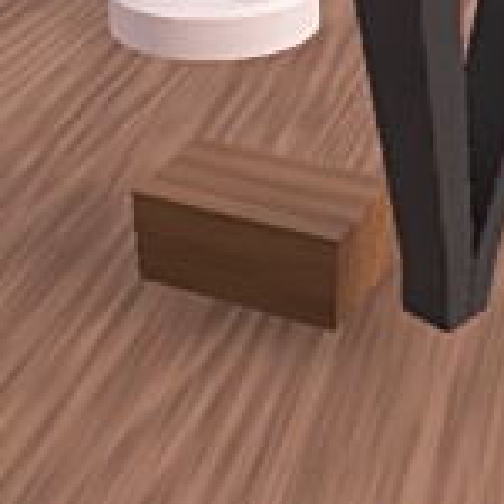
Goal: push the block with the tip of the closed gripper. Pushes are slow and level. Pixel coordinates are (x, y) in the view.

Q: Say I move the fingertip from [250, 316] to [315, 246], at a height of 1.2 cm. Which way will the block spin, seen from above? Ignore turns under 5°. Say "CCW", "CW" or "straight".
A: CCW
